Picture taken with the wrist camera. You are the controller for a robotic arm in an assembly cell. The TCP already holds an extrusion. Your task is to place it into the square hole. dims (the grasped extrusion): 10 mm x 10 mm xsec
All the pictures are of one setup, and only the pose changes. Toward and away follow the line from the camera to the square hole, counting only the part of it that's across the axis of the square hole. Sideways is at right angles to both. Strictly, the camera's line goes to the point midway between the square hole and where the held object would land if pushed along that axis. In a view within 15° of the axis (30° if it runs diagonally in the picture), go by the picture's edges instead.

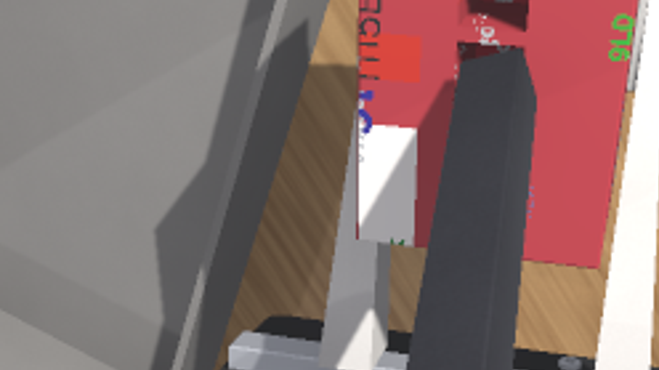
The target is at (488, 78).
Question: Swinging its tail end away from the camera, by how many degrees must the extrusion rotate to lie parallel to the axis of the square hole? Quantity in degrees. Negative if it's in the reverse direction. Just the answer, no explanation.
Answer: -15
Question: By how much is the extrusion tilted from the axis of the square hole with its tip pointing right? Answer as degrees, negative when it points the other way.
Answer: -13
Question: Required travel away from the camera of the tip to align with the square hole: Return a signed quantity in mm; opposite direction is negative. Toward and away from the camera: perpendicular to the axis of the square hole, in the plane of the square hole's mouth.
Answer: 0.9
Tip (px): (499, 82)
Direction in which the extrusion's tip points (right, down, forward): [0.15, -0.76, 0.64]

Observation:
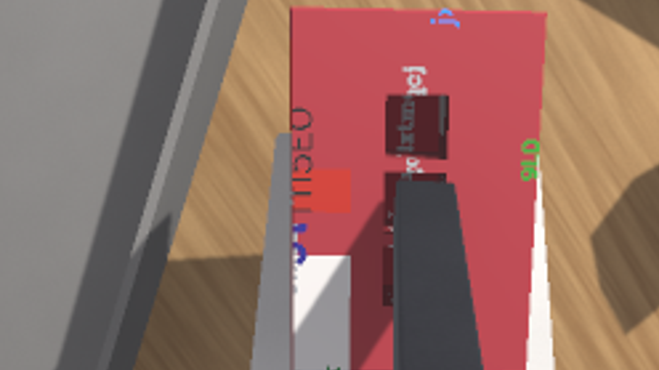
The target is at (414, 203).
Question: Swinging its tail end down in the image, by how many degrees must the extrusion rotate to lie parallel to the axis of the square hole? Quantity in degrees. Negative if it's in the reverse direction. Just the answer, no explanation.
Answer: -15
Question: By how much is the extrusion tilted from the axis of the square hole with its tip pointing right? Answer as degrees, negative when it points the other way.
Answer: 2
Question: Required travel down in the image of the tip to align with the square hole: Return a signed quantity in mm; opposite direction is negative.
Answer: -0.7
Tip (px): (423, 209)
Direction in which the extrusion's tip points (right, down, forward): [0.01, -0.50, 0.86]

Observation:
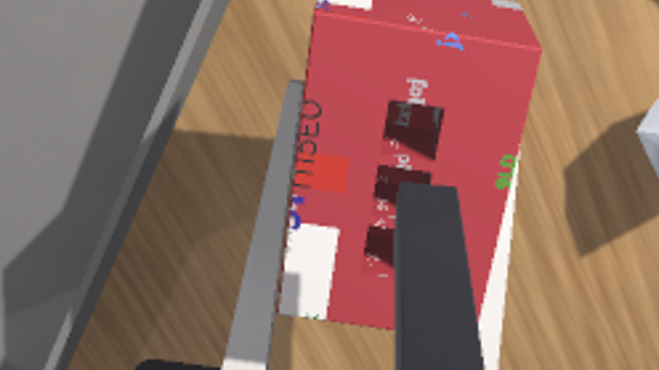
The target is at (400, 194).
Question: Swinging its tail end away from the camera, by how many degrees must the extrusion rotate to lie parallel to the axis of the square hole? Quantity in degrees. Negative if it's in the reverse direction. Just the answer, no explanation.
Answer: 0
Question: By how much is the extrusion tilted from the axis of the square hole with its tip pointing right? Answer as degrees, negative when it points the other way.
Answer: 0
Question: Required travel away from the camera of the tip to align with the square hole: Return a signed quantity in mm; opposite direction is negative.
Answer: 6.9
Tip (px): (425, 212)
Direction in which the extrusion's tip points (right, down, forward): [0.01, -0.50, 0.87]

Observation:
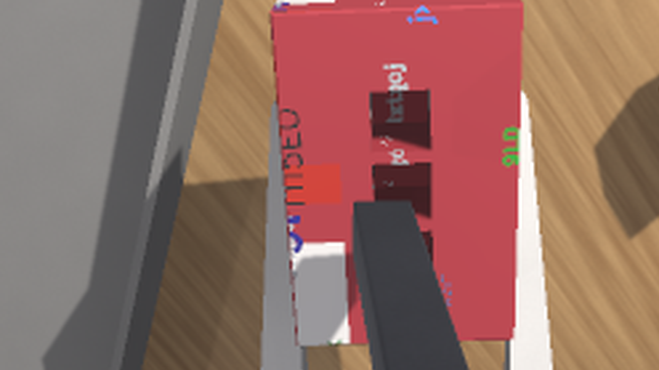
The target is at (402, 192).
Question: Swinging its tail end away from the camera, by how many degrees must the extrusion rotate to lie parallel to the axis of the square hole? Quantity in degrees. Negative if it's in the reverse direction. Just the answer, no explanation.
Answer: 0
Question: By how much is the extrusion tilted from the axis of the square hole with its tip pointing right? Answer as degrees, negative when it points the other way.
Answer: -5
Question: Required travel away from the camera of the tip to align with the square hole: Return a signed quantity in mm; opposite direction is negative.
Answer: -2.7
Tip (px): (381, 228)
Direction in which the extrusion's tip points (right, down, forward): [-0.08, -0.46, 0.88]

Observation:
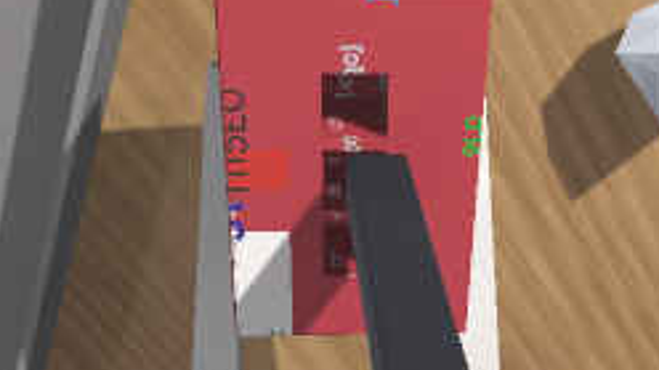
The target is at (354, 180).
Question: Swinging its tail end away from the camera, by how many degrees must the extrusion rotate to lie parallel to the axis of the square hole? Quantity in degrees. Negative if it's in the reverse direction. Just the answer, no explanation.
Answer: -1
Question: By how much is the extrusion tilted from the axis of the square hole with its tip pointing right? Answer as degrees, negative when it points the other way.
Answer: -2
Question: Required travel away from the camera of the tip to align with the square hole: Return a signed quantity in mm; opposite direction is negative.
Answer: -0.6
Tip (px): (376, 182)
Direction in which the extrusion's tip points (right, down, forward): [-0.09, -0.56, 0.82]

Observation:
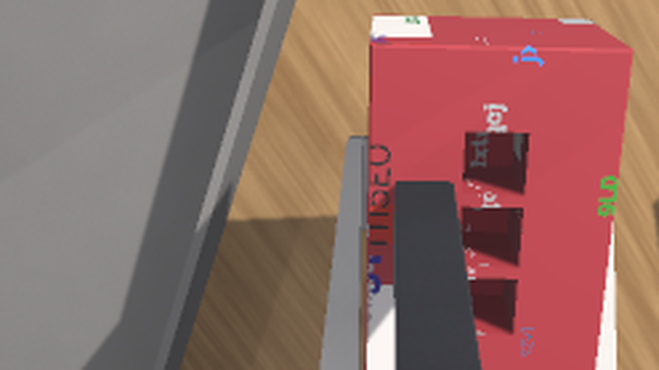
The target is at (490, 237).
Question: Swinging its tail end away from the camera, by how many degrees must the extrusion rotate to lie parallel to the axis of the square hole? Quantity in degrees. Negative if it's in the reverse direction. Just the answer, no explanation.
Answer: -5
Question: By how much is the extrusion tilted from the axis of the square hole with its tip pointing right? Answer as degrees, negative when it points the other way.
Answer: 1
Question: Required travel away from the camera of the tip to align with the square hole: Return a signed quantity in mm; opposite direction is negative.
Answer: 7.6
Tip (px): (423, 209)
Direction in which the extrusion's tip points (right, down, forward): [0.01, -0.50, 0.86]

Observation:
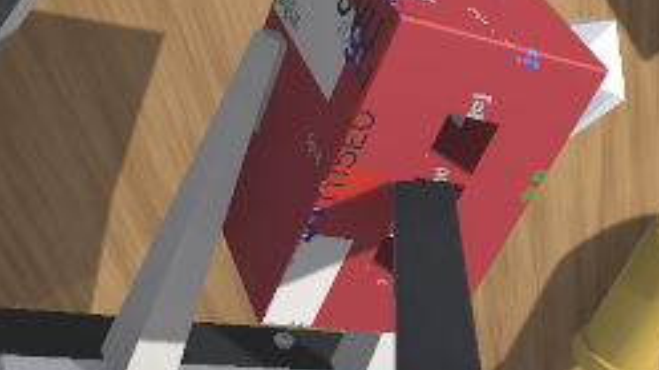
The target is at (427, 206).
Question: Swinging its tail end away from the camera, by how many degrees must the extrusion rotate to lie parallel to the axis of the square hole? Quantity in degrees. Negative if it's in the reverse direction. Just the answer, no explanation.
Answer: 26
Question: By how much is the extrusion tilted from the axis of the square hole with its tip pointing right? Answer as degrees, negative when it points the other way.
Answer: 10
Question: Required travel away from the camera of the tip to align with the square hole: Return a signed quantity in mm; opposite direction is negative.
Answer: 4.1
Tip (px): (423, 209)
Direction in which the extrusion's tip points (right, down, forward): [0.01, -0.50, 0.86]
